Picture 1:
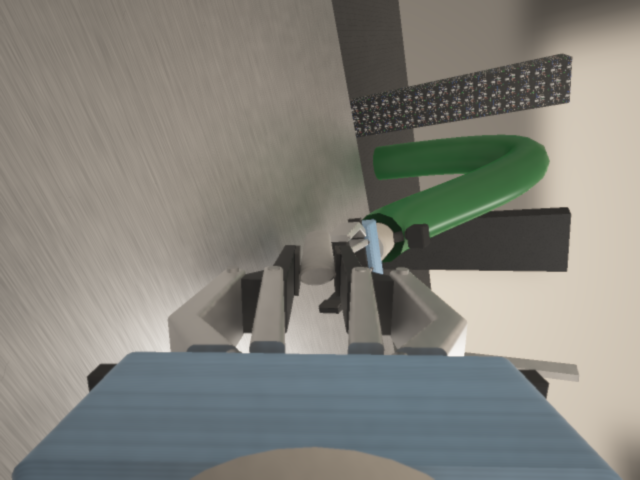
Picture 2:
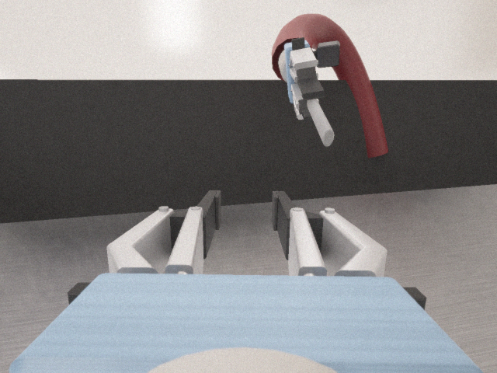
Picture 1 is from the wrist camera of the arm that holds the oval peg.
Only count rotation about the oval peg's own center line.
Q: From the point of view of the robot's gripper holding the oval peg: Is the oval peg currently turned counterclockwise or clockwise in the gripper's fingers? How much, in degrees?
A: 8.3 deg counterclockwise

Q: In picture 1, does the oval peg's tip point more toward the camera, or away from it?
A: Away

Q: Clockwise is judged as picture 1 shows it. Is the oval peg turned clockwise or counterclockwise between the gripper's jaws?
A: Counterclockwise

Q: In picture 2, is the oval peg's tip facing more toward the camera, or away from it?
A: Toward

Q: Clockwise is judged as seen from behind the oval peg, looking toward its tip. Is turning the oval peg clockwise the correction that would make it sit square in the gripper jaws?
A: Yes
